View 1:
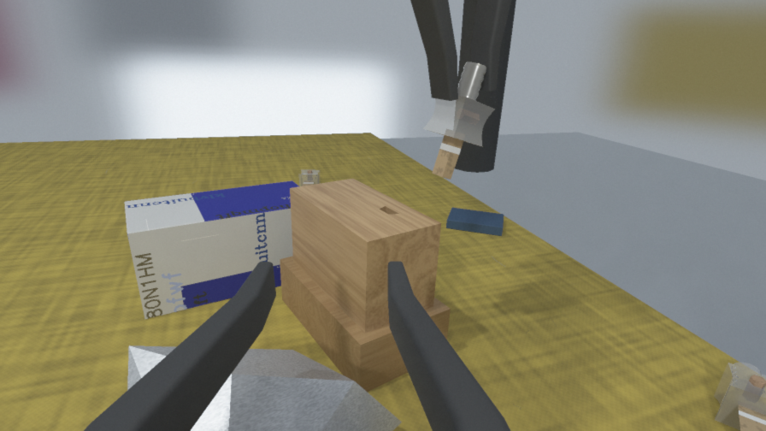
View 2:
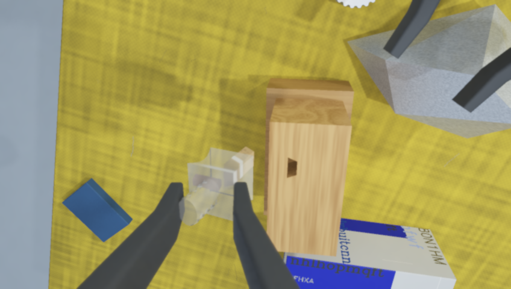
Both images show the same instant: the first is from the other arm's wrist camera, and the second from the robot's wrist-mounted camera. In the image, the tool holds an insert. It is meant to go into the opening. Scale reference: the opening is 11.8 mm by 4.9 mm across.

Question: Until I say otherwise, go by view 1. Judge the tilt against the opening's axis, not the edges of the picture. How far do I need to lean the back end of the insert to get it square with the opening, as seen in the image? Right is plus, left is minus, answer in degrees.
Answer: -14°
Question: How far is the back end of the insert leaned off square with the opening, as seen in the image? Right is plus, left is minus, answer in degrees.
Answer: 14°
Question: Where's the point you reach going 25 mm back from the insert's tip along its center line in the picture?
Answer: [457, 122]
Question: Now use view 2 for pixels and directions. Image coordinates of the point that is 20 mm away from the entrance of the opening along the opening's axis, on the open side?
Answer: [290, 187]
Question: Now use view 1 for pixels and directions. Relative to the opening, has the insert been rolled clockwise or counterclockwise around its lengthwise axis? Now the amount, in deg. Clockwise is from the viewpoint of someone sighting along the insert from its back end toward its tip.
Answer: 0°
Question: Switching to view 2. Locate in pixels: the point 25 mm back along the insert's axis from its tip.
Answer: [223, 180]
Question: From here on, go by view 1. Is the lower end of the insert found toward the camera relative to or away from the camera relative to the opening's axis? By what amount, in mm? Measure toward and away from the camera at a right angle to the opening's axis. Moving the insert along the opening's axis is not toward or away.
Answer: away, 2 mm
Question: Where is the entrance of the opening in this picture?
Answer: [388, 210]
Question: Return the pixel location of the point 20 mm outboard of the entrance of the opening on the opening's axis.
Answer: [389, 169]
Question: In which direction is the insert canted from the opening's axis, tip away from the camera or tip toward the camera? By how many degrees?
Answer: toward, 10°
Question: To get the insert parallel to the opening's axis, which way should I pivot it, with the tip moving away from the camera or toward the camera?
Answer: away
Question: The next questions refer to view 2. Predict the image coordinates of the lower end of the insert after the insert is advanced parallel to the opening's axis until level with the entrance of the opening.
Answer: [254, 142]
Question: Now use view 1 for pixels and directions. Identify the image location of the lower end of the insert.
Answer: [440, 175]
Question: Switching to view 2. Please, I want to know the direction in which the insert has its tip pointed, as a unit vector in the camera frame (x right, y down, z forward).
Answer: [0.41, -0.34, 0.85]
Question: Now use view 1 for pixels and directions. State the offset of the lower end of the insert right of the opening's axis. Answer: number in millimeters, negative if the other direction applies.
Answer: 23
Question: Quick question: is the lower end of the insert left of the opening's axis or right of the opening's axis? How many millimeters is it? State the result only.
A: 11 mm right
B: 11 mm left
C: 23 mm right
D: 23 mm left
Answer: C
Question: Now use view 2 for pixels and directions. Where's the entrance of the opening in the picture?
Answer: [292, 168]
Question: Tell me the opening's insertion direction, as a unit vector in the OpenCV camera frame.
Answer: [0.12, -0.38, 0.92]
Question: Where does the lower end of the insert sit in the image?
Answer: [250, 157]
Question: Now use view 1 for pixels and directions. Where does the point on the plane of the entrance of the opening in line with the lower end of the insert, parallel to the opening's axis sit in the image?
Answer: [436, 212]
